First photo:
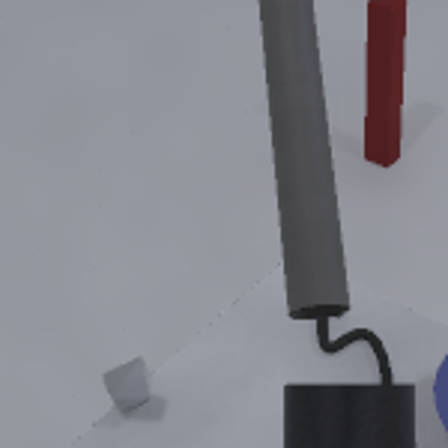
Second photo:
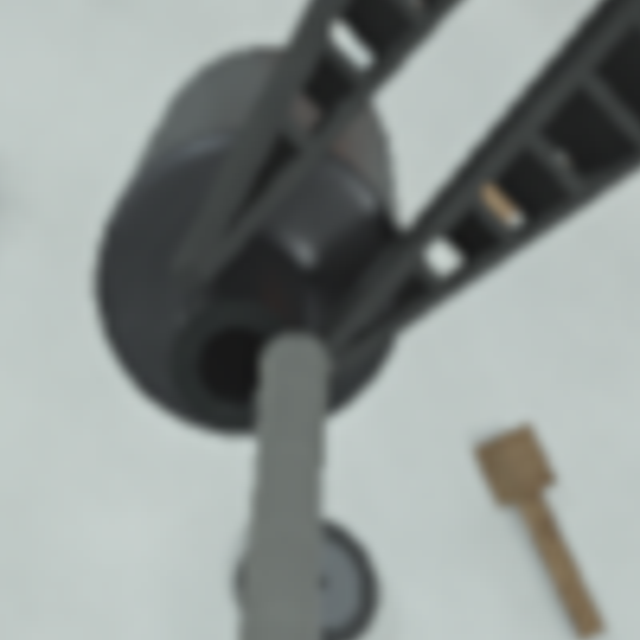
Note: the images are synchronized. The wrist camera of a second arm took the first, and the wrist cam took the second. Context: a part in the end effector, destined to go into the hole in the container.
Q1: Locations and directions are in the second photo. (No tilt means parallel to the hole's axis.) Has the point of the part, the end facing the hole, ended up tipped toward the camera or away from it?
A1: Toward the camera
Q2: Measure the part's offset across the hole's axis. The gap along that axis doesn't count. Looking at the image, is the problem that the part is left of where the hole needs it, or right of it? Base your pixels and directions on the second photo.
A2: It's right of it.
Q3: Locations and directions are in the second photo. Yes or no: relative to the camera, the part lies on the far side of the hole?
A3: No
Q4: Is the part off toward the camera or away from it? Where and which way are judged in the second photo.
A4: toward
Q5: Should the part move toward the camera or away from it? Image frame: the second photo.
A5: away
